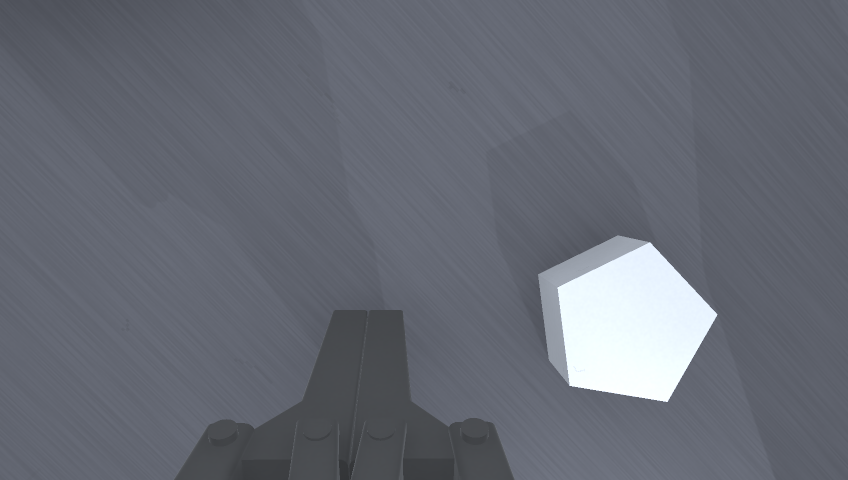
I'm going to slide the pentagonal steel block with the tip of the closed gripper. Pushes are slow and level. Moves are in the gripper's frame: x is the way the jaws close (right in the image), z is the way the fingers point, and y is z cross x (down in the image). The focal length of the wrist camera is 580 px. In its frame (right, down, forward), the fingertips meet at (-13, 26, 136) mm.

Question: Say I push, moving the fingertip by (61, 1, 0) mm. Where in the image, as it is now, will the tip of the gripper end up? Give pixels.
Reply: (624, 351)

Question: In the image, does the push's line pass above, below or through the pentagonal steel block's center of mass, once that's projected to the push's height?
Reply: Below it

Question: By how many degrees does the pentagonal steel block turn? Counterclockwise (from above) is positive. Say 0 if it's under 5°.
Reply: 29

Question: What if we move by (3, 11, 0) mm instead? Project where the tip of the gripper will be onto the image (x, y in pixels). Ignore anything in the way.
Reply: (383, 388)

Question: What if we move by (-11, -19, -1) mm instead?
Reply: (315, 279)
